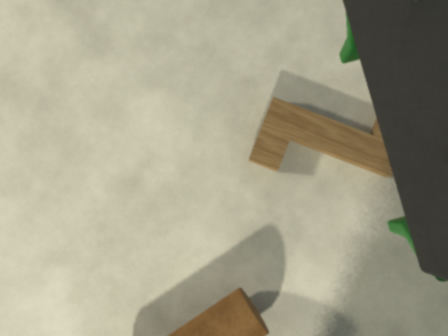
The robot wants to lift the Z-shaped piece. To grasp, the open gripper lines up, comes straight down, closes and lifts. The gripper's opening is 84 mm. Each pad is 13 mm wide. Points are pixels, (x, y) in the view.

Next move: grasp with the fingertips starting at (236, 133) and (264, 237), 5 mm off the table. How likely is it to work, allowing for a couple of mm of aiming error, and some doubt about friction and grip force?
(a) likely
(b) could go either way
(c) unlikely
c
